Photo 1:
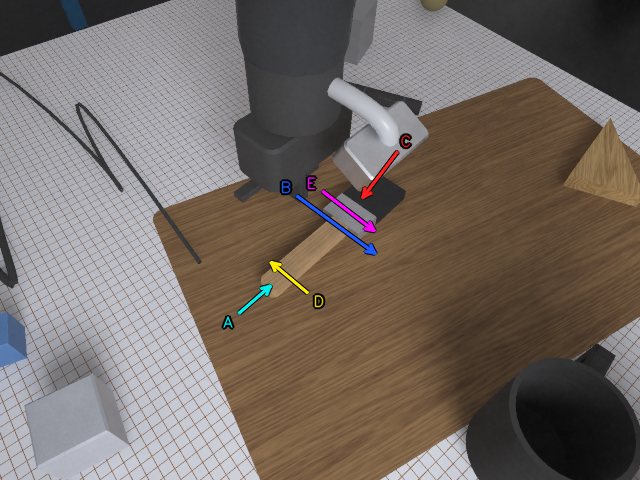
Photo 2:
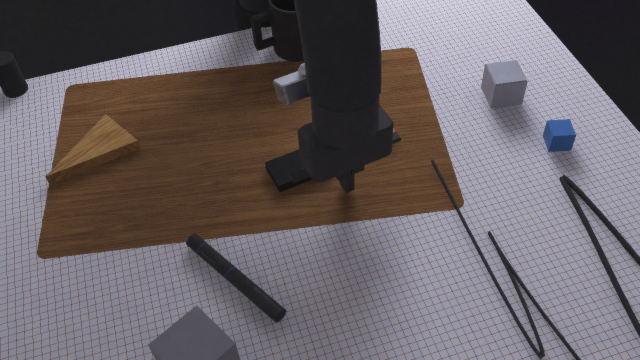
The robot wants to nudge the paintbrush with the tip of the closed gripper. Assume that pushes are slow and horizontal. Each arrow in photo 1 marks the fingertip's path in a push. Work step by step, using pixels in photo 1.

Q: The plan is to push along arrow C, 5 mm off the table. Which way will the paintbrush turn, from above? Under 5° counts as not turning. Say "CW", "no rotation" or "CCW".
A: Center of mass: [342, 223]
Path: [397, 152] to [363, 197]
The line of the push goes through the center of mass.
That leaves almost no lever to turn it.
Answer: no rotation
